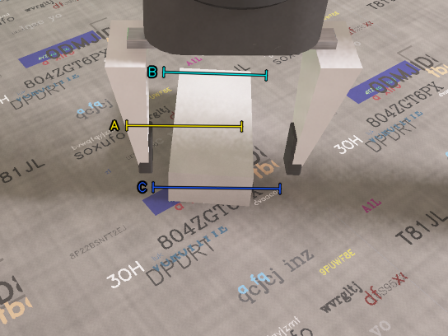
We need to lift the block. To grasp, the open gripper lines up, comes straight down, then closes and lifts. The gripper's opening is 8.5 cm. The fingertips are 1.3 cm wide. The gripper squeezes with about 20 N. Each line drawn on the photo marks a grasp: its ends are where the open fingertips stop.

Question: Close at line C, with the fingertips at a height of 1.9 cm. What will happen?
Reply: It's held firmly, and lifts cleanly.
